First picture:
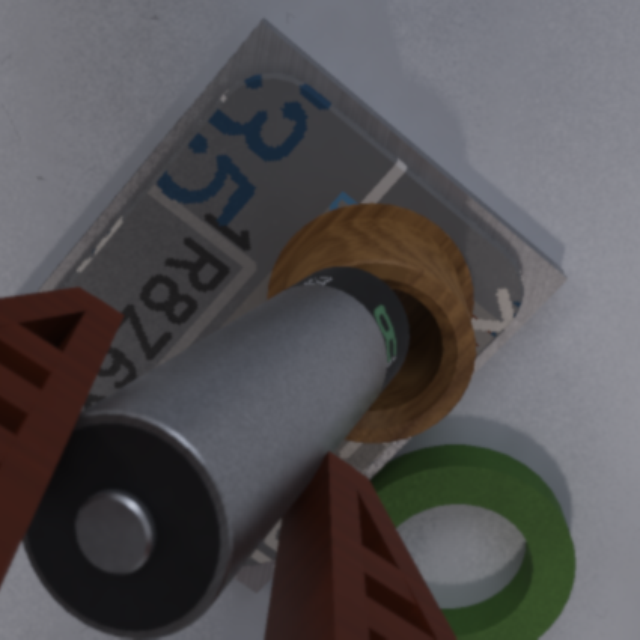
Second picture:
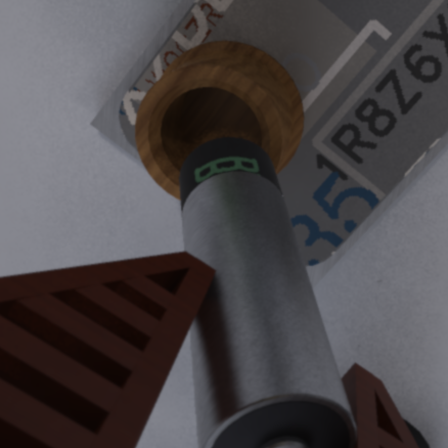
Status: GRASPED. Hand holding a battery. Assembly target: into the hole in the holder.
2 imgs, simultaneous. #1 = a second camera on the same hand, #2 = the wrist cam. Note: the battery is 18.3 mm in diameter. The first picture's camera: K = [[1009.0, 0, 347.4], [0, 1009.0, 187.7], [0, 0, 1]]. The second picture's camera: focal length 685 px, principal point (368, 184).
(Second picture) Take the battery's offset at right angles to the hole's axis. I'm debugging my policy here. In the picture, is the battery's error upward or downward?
Downward
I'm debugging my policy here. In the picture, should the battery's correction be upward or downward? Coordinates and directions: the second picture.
Upward
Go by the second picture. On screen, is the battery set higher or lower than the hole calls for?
lower
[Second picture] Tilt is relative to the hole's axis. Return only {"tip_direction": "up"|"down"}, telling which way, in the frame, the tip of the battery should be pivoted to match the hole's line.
{"tip_direction": "down"}
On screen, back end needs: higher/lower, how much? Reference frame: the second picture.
Higher, 11.3°
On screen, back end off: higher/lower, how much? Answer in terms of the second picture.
Lower, 11.3°
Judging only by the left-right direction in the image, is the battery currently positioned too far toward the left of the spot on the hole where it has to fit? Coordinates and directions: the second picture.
No
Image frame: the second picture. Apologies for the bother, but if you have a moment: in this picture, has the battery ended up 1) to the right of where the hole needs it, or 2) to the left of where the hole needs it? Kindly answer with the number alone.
1
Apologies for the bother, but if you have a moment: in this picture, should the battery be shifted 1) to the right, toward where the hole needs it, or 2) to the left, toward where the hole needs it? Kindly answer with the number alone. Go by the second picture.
2
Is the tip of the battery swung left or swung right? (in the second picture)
It's swung left.
